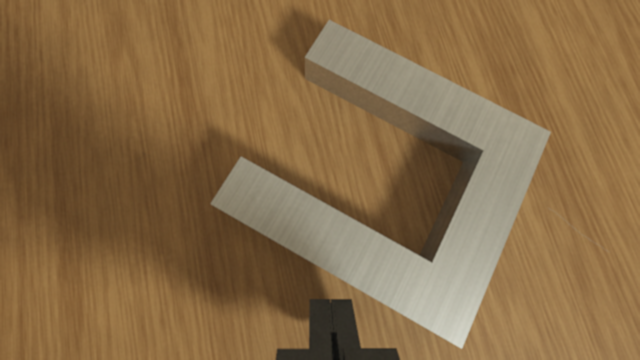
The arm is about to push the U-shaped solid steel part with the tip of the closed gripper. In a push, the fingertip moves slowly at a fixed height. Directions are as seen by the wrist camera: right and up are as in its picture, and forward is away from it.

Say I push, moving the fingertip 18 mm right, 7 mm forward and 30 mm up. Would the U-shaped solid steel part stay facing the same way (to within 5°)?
Yes

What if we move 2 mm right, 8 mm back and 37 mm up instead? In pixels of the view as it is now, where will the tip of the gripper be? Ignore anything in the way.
(335, 239)

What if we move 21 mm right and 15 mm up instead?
(374, 285)

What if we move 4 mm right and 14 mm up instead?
(338, 286)

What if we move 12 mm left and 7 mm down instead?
(302, 333)
